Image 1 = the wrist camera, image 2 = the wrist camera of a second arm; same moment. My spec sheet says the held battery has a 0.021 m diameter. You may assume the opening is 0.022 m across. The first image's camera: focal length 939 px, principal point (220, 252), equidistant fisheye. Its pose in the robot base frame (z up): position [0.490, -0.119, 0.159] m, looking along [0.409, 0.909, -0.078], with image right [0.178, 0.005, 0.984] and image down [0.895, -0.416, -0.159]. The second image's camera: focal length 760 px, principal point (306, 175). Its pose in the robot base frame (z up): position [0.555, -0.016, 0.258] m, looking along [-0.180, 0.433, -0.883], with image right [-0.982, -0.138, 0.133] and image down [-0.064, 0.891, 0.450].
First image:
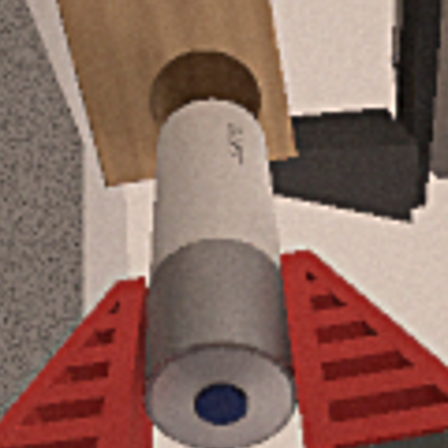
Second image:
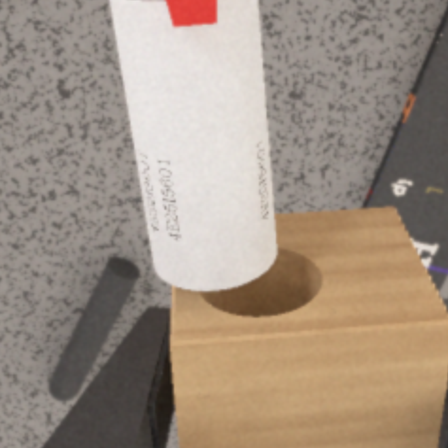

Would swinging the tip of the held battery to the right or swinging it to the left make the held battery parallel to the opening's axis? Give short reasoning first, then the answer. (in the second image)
Tip at (216, 256)
30 mm back along its center line: (196, 92)
If it were straight, that would be at (207, 90)
The difference has a component of 11.1 px to the left
At about 6.56 px/mm, that's 11.1 / 6.56 = 1.7 mm
Its back end leans asin(1.7 / 30) = 3° that way, so its tip points to the right
=> Left
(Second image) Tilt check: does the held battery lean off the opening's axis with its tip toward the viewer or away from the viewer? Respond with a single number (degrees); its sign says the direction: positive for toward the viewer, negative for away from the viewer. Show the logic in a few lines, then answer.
If it were straight, the held battery would be seen about 58° from end-on
It's seen about 57° from end-on
Its back end leans 58 - 57 = 1° toward the viewer, so its tip points away from the viewer
=> -1
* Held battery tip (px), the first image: (211, 147)
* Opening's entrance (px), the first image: (205, 102)
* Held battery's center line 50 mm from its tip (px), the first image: (217, 308)
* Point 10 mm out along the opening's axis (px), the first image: (204, 122)
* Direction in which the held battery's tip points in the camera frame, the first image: [-0.03, -0.58, 0.82]
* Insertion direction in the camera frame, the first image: [0.00, -0.53, 0.85]
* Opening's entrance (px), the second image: (259, 279)
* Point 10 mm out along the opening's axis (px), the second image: (258, 229)
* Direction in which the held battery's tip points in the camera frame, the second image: [0.05, 0.89, 0.46]
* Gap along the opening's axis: 5.2 mm
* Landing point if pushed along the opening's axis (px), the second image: (217, 281)
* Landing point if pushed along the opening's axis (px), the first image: (211, 135)
